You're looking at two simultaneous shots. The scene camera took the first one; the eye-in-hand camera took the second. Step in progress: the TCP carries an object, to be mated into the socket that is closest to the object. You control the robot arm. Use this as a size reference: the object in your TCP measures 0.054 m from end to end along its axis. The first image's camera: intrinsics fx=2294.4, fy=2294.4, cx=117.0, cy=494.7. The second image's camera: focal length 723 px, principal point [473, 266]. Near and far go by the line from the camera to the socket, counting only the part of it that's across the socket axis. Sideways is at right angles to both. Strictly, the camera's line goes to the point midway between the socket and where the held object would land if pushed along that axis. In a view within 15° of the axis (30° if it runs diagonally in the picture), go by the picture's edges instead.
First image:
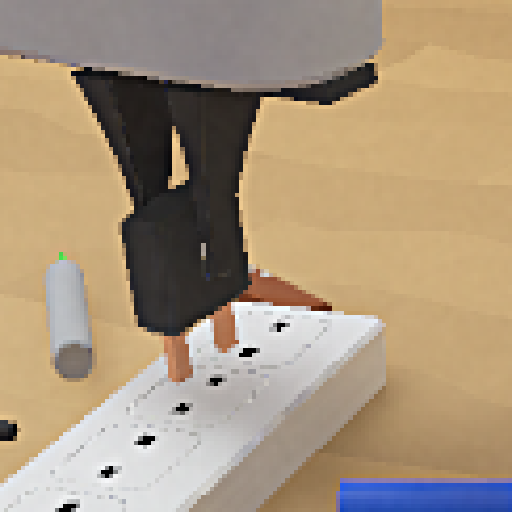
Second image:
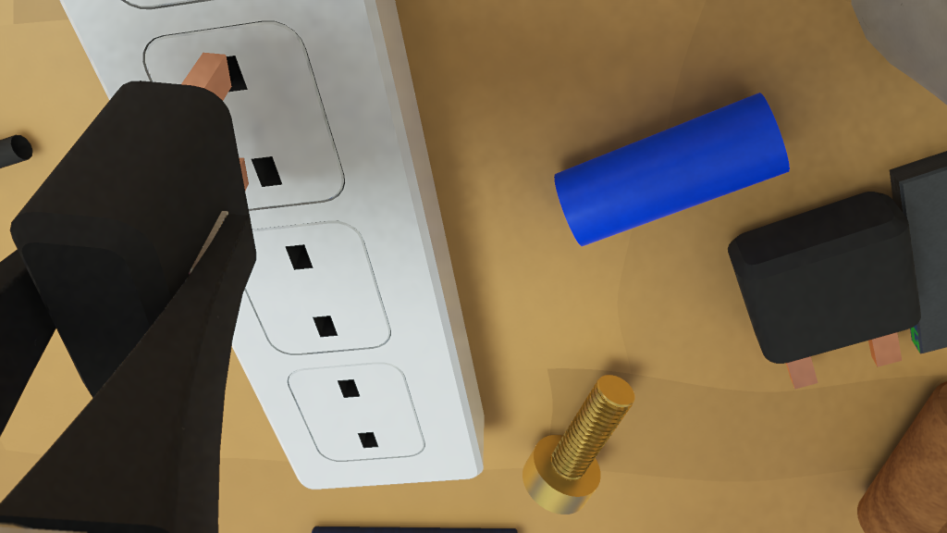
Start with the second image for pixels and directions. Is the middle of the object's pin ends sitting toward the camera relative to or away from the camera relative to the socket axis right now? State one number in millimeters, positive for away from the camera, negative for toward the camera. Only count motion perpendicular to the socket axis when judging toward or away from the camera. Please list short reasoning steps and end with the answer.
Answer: The second image: tip at [228, 121], socket at [249, 125]
The first image: tip at [204, 363], socket at [199, 394]
Let g be the gap along the axis, d the offset away from the second image's camera, and s the offset to the right in the second image
s ≈ -3.7 mm
In the second image it looks 1.3 mm out along the axis: 0.54 g + 0.84 d + 0.02 s = 1.3
In the first image it looks 9.2 mm out along the axis: 0.92 g - 0.11 d - 0.39 s = 9.2
Solving: g = 8.0 mm, d = -3.5 mm
Answer: -3.5

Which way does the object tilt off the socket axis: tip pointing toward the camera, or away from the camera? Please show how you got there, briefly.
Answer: If it were straight, the object would be seen about 33° from end-on
It's seen about 38° from end-on
Its rear end leans 38 - 33 = 5° away from the camera, so its tip points toward the camera
Answer: toward

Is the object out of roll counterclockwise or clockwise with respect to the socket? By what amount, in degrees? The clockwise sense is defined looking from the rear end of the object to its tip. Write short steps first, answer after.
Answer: Across its tip, its midline runs from [217, 120] to [238, 122]
Matched to the socket, that would run from [218, 122] to [238, 120]
So it's rolled about 13° clockwise
Answer: clockwise, 13°

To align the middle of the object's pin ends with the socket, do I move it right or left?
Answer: right
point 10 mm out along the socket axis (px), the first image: [196, 364]
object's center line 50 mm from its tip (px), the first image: [179, 210]
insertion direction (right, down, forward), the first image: [0.09, 0.89, 0.44]
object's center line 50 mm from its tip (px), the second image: [120, 316]
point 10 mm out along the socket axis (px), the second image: [235, 149]
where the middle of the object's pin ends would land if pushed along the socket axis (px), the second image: [240, 102]
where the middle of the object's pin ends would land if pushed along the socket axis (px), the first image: [206, 388]
